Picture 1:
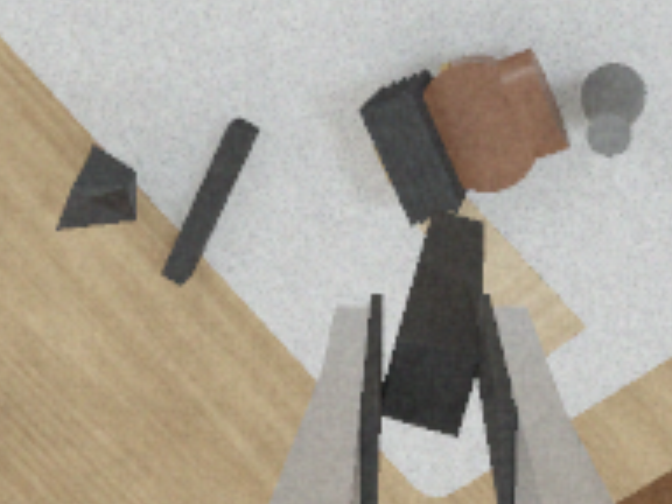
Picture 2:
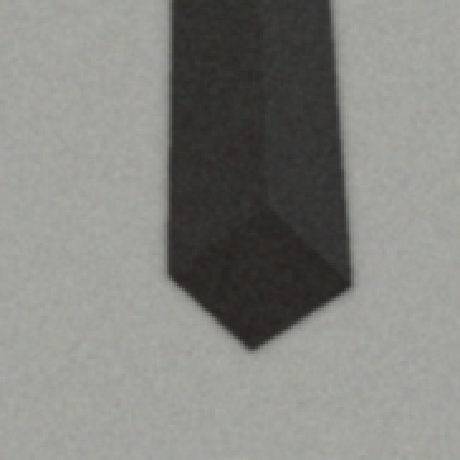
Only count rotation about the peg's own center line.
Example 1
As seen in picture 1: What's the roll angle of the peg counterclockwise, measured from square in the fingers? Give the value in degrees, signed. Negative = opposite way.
-15
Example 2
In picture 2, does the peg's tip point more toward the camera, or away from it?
toward
